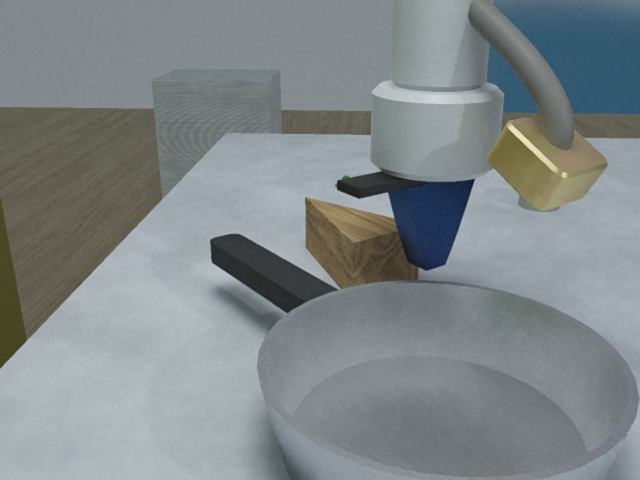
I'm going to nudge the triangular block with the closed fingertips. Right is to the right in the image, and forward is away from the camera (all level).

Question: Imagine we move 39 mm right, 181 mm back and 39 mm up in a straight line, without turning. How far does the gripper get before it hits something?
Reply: About 40 mm
